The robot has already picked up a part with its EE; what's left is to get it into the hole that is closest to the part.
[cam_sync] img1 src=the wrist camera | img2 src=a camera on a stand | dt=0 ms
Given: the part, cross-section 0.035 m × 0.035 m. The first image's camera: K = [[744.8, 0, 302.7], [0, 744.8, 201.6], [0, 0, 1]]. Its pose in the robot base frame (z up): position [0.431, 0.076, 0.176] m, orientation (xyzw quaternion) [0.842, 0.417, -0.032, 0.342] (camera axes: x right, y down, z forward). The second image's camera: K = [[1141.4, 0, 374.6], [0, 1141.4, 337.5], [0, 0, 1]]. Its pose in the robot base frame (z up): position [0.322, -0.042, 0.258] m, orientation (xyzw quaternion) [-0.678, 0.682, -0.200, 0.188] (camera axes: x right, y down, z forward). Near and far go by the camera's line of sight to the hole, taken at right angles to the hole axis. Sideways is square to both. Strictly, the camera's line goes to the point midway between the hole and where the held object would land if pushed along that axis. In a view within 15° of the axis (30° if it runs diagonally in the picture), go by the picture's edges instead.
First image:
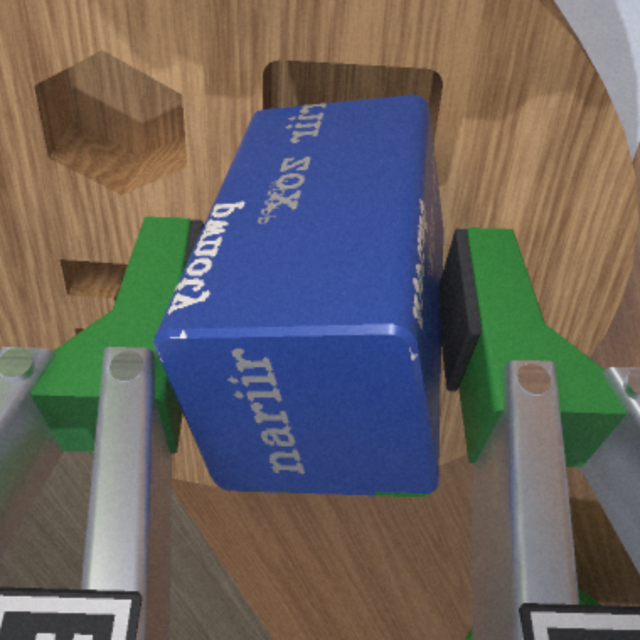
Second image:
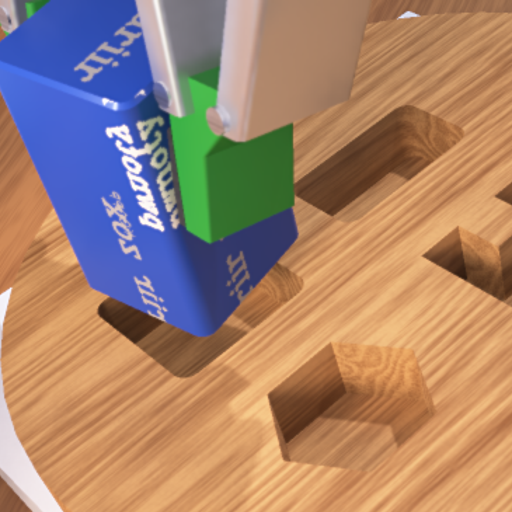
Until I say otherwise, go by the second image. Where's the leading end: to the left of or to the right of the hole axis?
right

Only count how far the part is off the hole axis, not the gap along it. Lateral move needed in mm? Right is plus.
-2 mm

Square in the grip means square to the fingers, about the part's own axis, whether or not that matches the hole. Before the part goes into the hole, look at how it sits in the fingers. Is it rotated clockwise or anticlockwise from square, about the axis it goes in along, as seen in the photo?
It's rotated anticlockwise from square.

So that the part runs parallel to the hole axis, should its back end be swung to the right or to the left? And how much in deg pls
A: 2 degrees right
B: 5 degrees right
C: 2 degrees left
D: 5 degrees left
C

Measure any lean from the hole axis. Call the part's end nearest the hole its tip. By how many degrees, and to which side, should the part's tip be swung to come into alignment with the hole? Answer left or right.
2 degrees, right

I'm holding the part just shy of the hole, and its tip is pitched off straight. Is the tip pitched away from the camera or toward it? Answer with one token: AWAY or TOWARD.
AWAY

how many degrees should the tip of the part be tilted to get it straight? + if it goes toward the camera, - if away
+5°

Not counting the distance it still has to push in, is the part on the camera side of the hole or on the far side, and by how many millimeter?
On the far side, 2 mm.

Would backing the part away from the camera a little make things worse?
Yes

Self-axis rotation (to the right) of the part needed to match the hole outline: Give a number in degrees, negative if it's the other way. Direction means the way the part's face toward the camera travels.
-13

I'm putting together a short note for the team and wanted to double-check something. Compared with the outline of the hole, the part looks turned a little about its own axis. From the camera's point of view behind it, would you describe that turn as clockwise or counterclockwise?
Counterclockwise
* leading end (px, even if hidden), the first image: [350, 176]
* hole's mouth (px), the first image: [347, 142]
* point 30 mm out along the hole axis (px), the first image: [343, 230]
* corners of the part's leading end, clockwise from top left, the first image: [253, 112], [424, 95], [440, 236], [287, 244]
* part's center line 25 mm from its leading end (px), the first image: [334, 255]
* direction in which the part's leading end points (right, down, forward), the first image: [0.16, -0.58, 0.80]
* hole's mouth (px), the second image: [199, 296]
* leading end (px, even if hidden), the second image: [194, 259]
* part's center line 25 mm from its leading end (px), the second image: [165, 175]
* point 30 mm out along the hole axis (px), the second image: [156, 194]
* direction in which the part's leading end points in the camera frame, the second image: [0.11, 0.63, 0.77]
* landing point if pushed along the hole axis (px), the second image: [206, 288]
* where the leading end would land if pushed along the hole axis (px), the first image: [350, 153]
